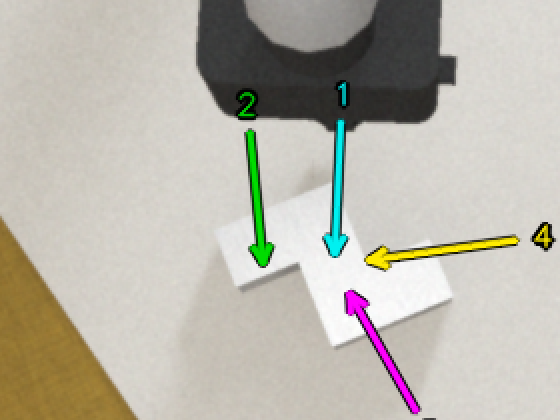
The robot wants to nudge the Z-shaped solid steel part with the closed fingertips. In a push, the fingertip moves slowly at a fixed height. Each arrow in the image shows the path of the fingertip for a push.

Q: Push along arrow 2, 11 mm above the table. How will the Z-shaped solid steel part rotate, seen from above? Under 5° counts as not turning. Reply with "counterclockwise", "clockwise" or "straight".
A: counterclockwise
